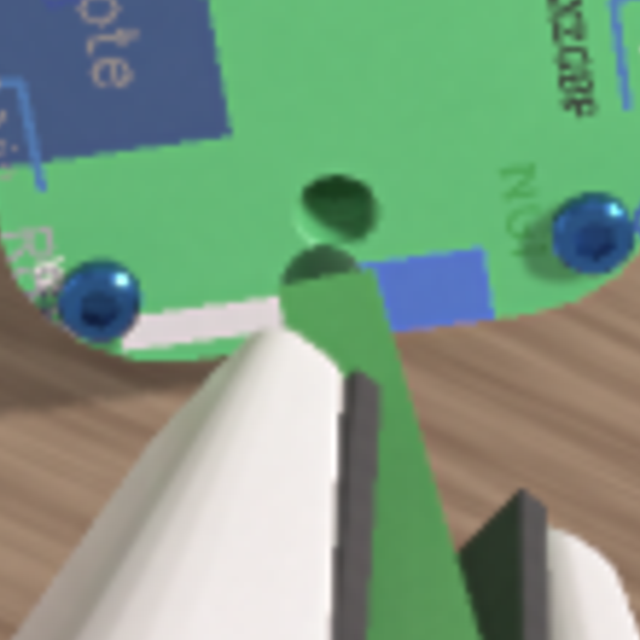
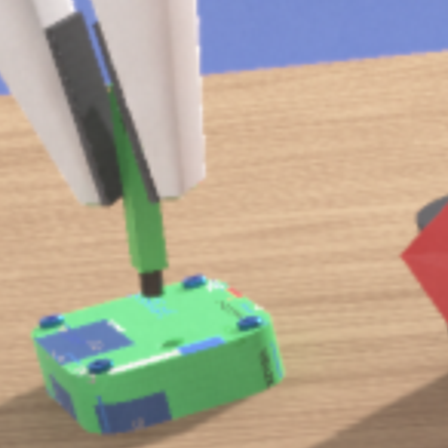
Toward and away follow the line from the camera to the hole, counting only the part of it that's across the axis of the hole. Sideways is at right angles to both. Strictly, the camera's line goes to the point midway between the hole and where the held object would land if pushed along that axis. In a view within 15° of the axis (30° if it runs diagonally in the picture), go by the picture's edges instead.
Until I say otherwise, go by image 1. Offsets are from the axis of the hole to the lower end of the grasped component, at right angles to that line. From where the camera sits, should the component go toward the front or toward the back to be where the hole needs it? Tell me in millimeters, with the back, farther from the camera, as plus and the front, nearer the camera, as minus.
+1.6 mm
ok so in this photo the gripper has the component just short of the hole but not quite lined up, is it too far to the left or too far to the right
too far to the left
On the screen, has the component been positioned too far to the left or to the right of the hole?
It has been positioned too far to the left.
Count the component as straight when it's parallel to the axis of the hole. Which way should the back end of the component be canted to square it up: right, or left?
It should be canted left.
